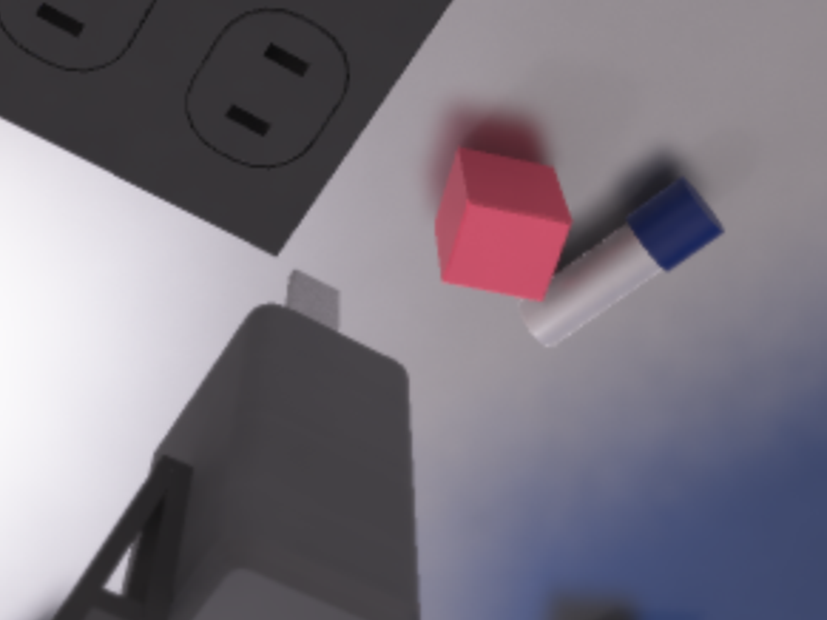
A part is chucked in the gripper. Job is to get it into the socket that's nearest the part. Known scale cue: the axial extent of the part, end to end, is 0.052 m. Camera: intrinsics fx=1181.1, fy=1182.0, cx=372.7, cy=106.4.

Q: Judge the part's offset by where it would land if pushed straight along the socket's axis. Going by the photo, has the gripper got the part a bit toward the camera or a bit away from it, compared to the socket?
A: A bit away from the camera, 4 mm.
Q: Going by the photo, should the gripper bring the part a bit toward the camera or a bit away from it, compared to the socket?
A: A bit toward the camera, 4 mm.
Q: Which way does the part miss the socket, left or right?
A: right
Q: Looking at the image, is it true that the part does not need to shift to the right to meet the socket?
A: Yes
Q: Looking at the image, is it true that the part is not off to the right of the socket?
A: No
